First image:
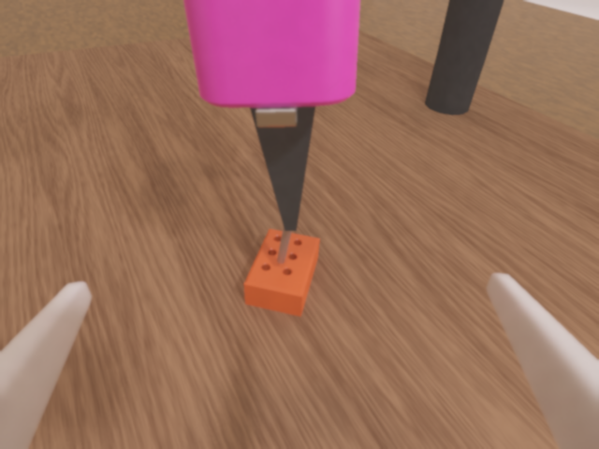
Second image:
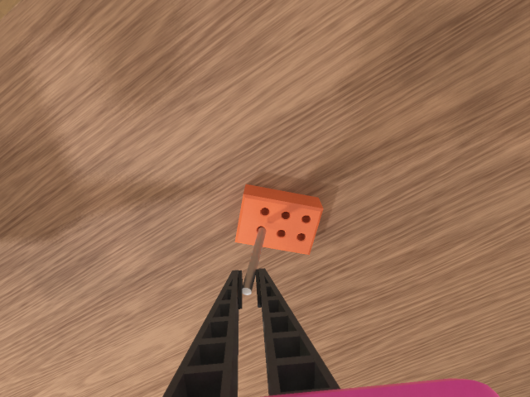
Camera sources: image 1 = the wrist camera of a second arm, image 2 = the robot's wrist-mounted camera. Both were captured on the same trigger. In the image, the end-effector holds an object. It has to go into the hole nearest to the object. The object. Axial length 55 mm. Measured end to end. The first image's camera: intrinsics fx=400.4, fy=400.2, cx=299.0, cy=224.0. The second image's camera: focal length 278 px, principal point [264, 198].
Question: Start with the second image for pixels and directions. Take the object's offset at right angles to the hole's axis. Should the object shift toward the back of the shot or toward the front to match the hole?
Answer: Toward the back
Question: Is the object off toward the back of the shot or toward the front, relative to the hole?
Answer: Toward the front
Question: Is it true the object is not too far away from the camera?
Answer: Yes
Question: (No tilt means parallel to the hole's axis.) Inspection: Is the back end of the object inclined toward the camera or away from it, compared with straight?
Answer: The back end is inclined 7° away from the camera.
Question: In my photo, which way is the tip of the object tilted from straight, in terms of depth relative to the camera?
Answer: Toward the camera
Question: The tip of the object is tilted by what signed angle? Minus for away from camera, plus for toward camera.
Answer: +7°
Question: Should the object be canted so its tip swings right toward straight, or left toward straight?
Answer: Left
